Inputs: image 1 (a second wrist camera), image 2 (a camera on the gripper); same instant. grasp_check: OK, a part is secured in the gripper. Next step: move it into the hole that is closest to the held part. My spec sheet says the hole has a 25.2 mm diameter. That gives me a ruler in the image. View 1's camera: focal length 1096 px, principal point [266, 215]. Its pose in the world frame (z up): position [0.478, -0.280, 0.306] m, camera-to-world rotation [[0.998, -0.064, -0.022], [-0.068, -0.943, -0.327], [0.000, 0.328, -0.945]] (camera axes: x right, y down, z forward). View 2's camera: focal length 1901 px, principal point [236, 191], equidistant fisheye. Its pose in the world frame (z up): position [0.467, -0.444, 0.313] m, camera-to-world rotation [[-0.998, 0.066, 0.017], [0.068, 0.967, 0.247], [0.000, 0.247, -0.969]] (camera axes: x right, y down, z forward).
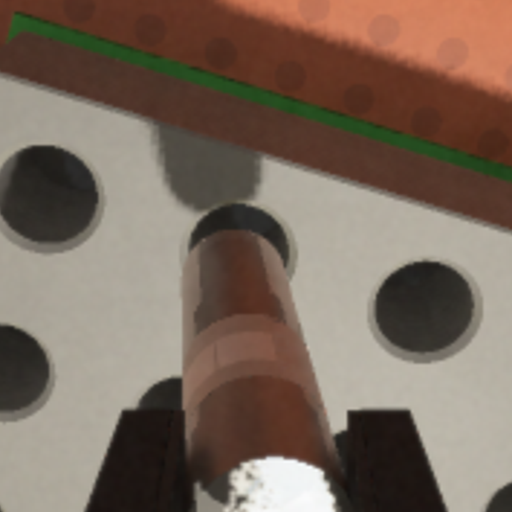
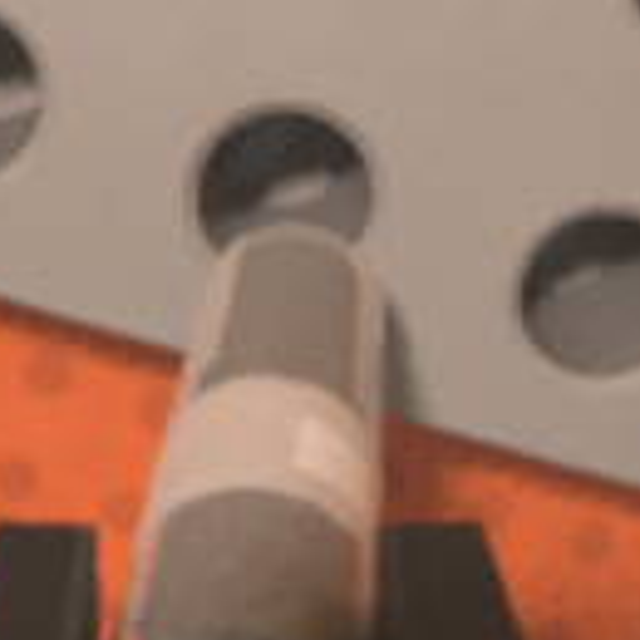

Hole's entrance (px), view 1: [238, 255]
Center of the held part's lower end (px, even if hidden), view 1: [233, 277]
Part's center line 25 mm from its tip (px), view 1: [239, 320]
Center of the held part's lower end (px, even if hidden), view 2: [293, 305]
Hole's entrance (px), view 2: [285, 201]
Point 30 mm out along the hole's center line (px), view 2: [291, 262]
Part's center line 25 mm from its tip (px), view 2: [282, 382]
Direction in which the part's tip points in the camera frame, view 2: [0.08, -0.29, 0.95]
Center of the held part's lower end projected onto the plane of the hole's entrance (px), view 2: [287, 242]
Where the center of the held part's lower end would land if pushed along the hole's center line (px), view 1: [236, 232]
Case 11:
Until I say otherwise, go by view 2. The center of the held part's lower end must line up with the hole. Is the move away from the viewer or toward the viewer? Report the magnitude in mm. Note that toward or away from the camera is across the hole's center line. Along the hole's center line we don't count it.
Toward, 6.0 mm
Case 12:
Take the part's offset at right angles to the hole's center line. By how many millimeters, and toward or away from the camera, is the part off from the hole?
6.0 mm away from the camera.
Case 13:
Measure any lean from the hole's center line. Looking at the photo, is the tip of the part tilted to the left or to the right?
To the right.
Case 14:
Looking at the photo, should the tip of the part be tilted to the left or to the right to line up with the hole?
To the left.
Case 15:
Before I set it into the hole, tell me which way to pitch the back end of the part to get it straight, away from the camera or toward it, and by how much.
Toward the camera by 2°
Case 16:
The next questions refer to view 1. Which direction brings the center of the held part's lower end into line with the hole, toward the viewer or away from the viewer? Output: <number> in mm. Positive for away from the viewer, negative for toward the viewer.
+5.9
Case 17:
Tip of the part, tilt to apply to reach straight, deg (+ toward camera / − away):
3°
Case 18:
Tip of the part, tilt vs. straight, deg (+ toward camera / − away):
-3°
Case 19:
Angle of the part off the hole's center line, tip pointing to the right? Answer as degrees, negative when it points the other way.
-4
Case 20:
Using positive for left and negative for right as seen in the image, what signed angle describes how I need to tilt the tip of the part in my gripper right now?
-4°
